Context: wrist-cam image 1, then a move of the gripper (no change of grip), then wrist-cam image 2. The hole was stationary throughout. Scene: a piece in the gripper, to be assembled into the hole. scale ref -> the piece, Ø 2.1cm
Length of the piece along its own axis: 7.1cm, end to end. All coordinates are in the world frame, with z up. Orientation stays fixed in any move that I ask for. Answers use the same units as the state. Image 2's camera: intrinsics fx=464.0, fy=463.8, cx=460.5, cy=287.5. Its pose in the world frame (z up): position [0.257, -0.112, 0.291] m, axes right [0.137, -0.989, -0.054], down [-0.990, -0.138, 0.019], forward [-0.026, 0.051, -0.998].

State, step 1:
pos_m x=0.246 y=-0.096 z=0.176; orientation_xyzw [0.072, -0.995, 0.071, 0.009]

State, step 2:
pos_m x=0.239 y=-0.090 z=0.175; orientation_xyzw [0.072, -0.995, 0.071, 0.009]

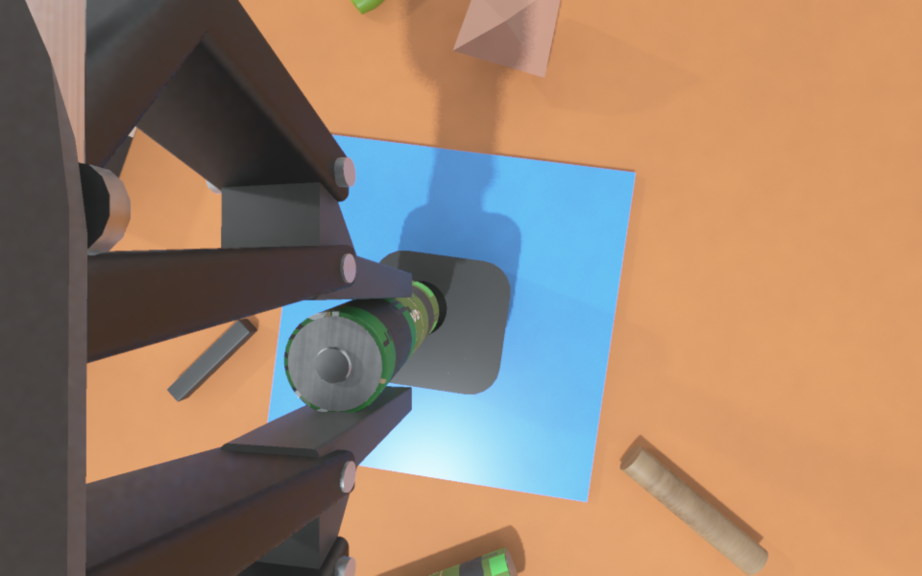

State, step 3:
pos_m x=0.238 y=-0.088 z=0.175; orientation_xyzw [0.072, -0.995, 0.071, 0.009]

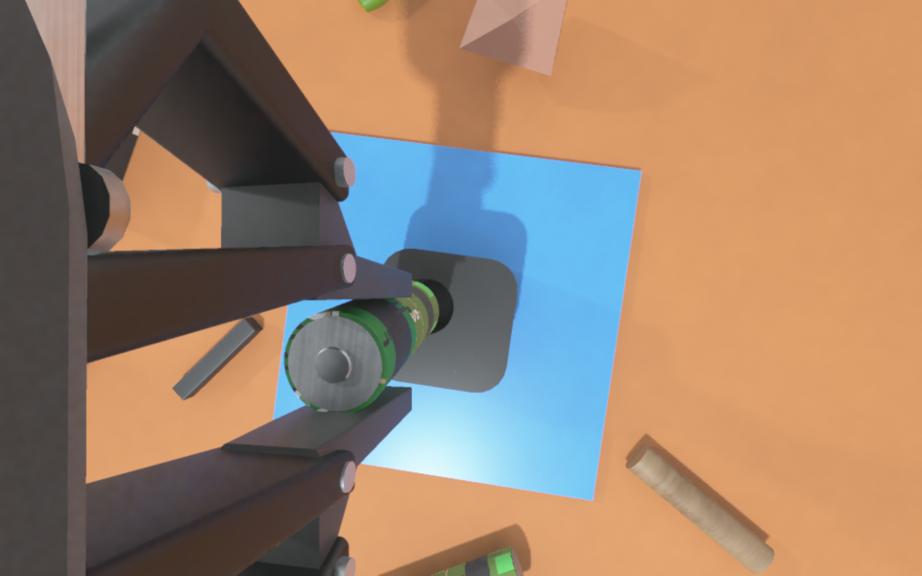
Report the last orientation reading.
[0.072, -0.995, 0.071, 0.009]

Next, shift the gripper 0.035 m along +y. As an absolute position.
x=0.238 y=-0.053 z=0.175

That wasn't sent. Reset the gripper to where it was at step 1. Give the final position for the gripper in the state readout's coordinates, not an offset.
x=0.246 y=-0.096 z=0.176
